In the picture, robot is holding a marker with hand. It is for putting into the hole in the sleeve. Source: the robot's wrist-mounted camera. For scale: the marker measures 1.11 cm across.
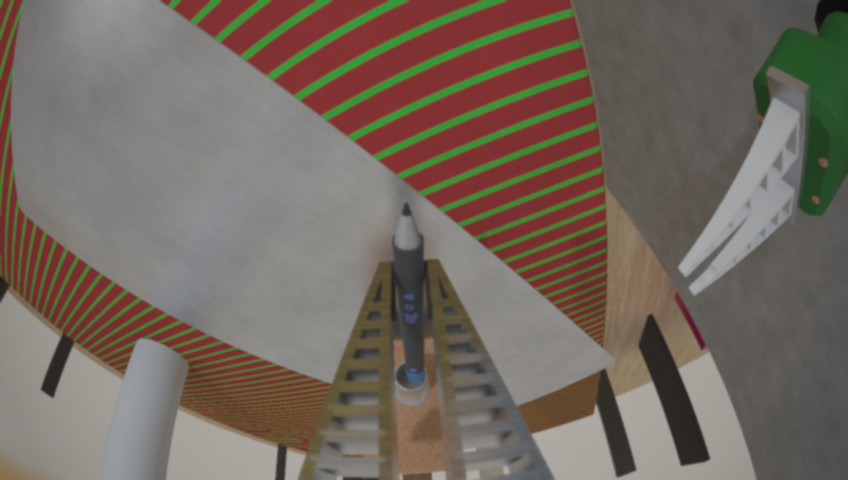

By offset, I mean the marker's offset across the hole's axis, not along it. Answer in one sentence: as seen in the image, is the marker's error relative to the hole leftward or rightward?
Its error is rightward.
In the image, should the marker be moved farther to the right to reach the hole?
No
